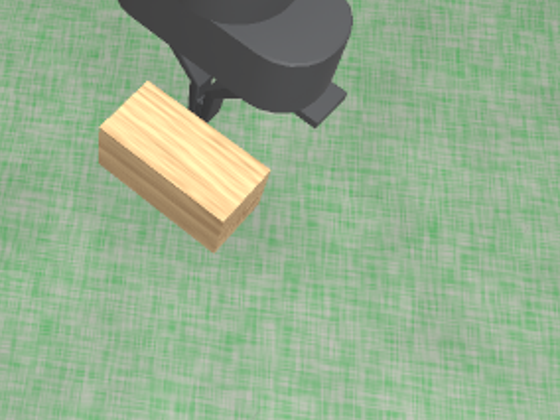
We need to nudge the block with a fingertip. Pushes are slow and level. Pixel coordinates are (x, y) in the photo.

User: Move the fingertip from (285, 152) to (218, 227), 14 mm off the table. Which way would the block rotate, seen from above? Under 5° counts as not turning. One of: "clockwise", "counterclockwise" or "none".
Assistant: clockwise
